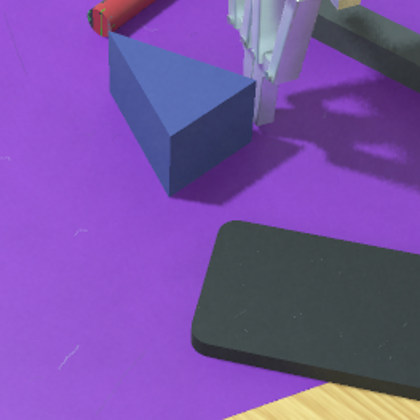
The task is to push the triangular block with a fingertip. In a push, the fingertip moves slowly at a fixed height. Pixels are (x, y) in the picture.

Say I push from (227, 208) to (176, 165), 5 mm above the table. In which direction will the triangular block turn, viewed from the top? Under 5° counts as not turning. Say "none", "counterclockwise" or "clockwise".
clockwise
